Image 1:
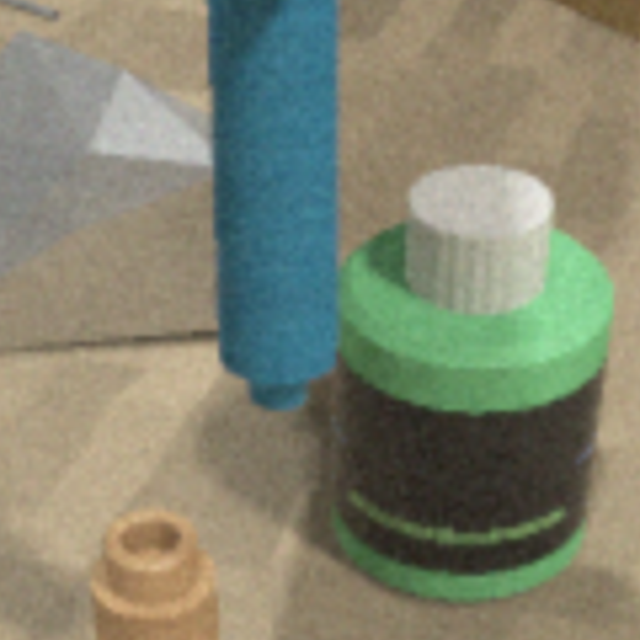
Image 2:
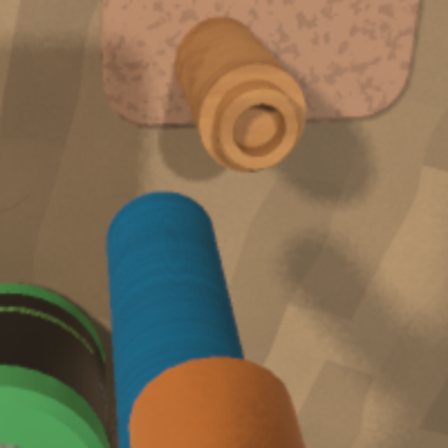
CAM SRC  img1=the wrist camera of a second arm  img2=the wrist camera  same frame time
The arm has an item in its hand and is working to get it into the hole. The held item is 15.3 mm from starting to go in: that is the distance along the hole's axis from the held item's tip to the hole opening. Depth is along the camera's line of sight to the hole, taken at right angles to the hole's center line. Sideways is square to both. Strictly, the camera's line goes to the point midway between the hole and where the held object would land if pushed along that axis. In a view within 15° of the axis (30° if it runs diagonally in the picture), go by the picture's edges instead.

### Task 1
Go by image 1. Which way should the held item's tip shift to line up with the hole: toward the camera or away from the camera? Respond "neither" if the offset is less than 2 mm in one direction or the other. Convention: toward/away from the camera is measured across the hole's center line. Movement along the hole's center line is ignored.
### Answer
toward
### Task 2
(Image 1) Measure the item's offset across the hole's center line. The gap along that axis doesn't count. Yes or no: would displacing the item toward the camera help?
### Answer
Yes
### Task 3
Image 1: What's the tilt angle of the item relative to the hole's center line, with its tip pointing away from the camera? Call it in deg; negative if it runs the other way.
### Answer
-9
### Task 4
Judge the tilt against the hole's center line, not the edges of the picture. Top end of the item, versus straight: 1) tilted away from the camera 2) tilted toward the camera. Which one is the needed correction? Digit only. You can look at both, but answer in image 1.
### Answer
2
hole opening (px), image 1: [149, 537]
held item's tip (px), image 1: [278, 397]
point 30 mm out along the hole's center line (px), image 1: [132, 318]
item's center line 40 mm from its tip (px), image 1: [273, 41]
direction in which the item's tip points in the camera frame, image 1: [0.00, 0.81, 0.58]
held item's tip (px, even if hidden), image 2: [157, 220]
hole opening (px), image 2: [259, 131]
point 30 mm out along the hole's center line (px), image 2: [305, 205]
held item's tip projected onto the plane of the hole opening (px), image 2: [149, 182]
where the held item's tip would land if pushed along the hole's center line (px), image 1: [280, 503]
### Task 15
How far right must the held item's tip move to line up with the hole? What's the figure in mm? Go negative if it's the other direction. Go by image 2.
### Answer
16.5
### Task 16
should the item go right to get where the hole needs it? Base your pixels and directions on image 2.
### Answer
yes
